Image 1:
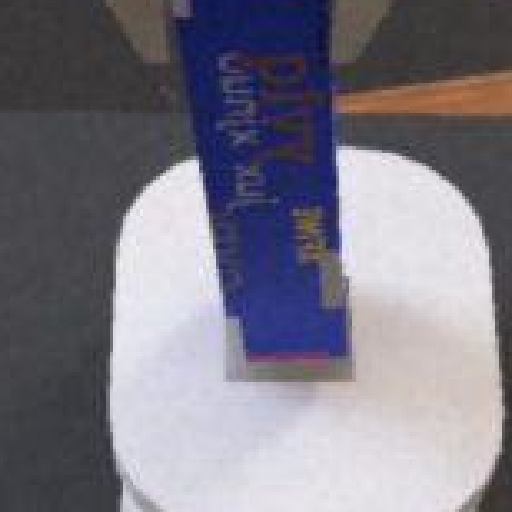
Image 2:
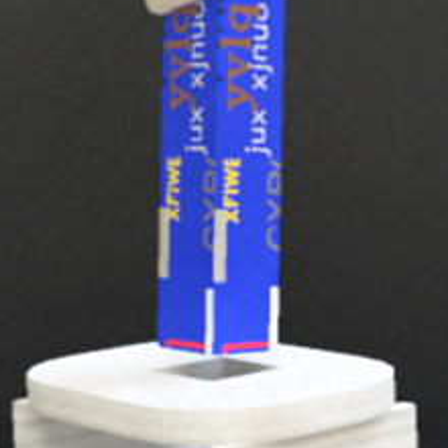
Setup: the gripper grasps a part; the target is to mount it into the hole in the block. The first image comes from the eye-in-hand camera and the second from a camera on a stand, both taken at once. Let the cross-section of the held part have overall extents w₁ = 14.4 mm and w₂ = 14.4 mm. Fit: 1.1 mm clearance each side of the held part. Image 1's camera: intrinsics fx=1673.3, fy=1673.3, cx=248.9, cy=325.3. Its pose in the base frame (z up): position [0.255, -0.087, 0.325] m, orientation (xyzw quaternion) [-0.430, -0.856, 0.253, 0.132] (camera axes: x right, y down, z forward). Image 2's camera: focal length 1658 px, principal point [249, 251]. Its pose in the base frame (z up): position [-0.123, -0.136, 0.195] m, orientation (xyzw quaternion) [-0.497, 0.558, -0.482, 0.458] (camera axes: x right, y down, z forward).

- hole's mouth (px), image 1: [288, 327]
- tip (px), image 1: [289, 313]
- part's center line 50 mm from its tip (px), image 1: [260, 53]
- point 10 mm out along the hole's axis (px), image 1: [290, 283]
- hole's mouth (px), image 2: [217, 368]
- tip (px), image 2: [217, 349]
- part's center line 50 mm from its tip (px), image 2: [222, 55]
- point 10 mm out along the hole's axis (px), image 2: [215, 311]
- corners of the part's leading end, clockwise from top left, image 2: [157, 348], [221, 343], [276, 351], [212, 355]
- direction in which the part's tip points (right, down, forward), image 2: [-0.02, 1.00, 0.04]
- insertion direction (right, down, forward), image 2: [0.03, 0.99, 0.12]
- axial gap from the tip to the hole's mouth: 0.33 cm
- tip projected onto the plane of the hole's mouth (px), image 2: [217, 368]
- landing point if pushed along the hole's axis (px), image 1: [288, 327]
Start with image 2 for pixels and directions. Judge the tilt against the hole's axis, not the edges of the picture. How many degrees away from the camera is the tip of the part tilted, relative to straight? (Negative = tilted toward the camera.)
-4°
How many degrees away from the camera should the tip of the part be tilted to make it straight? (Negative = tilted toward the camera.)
4°
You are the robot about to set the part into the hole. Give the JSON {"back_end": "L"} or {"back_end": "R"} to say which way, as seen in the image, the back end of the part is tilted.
{"back_end": "R"}
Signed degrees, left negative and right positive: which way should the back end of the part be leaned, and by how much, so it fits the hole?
-3°
